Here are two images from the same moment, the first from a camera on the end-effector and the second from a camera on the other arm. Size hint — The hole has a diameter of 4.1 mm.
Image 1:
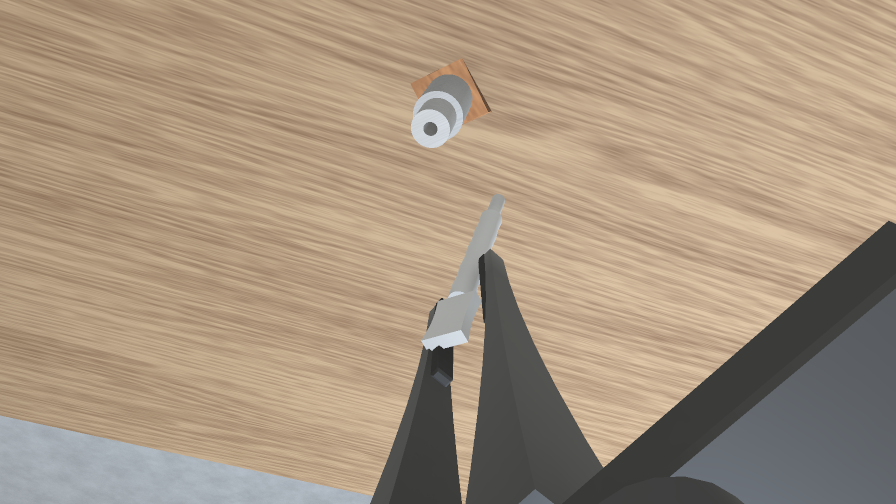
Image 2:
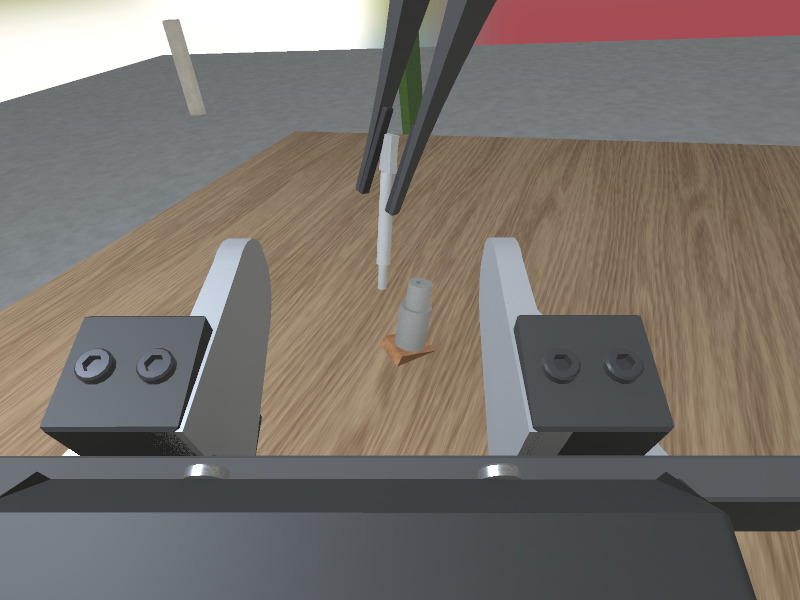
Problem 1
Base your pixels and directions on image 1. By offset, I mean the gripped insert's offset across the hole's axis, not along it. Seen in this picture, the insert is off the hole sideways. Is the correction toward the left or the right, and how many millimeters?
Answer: Toward the left, 25.3 mm
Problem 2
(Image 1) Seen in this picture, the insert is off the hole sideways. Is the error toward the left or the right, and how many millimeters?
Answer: Toward the right, 25.3 mm
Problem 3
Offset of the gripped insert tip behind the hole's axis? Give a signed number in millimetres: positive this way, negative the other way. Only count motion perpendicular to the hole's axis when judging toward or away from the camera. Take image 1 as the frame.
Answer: 10.4
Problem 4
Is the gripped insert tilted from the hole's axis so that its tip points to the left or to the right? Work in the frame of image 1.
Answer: Right
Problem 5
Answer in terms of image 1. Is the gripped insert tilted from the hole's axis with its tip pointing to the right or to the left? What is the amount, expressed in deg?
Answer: Right, 2.8°
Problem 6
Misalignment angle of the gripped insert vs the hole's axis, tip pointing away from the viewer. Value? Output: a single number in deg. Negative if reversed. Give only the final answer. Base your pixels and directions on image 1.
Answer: -6.0
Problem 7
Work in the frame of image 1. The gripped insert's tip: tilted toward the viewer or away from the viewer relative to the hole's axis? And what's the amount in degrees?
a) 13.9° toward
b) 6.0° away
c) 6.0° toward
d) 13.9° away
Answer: c
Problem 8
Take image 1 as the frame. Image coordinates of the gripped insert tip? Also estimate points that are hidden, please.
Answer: (498, 199)
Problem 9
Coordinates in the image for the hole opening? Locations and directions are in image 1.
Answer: (430, 128)
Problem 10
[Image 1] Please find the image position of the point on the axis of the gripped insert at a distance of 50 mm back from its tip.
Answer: (459, 302)
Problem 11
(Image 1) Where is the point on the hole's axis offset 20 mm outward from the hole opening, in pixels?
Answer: (416, 152)
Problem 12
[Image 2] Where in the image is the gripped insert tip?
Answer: (382, 288)
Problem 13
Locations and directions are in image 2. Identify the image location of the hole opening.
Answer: (420, 282)
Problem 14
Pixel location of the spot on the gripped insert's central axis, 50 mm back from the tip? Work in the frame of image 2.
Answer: (388, 170)
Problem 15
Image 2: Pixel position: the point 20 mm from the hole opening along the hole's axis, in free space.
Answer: (427, 243)
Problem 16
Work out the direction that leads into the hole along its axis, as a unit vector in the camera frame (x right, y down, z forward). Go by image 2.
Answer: [-0.14, 0.88, 0.45]
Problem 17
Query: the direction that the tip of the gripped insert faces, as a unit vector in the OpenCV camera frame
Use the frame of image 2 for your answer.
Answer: [-0.06, 0.92, 0.38]
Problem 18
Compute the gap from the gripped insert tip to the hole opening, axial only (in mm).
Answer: 4.5 mm
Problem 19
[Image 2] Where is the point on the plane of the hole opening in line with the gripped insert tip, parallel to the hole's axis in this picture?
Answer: (380, 297)
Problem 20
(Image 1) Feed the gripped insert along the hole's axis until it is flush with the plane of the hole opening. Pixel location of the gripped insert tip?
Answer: (500, 193)
